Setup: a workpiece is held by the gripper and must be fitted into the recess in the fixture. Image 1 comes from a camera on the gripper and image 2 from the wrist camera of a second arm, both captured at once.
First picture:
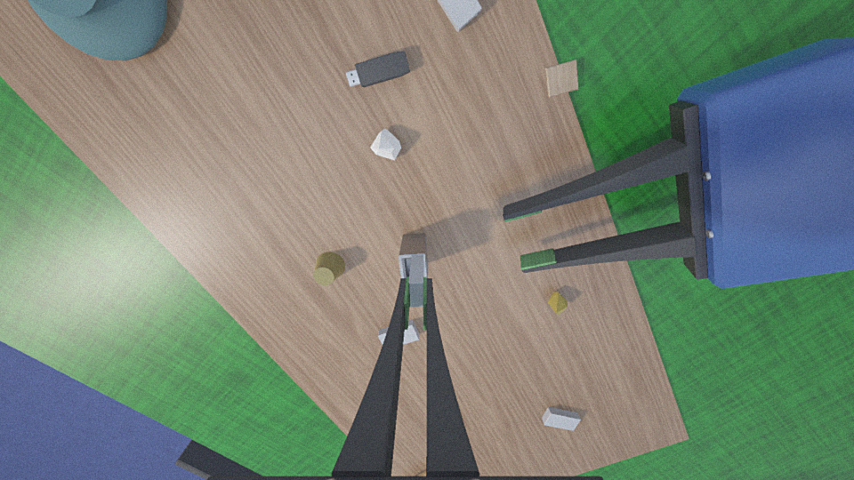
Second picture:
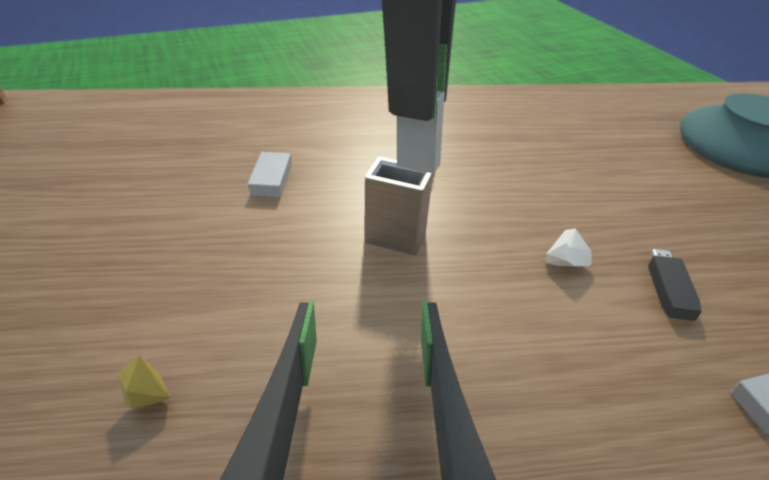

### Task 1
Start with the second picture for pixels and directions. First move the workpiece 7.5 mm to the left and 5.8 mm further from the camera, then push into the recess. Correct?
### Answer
Not yet. Swing the workpiece's tail end 3° to the right, pivoting on its tip. Twist it 4° anticlockwise, as seen from its tail end. Then make that move, and guide it straight in.
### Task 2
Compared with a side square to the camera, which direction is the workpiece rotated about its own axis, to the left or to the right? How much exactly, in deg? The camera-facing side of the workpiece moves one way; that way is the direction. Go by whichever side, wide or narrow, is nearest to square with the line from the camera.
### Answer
19° left
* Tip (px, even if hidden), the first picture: (417, 265)
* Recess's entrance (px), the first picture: (413, 272)
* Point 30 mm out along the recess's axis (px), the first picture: (411, 298)
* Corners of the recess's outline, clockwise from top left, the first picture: (403, 259), (420, 258), (422, 284), (406, 285)
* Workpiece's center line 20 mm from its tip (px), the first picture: (416, 283)
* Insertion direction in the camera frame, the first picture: [0.00, -0.38, 0.92]
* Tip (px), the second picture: (418, 166)
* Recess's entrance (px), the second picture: (399, 172)
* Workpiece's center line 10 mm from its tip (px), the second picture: (419, 143)
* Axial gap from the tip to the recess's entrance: 7.6 mm
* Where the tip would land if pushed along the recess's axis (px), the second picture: (417, 181)
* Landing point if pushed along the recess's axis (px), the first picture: (418, 259)
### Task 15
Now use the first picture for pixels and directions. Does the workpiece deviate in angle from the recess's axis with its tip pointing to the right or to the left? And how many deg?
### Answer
0°
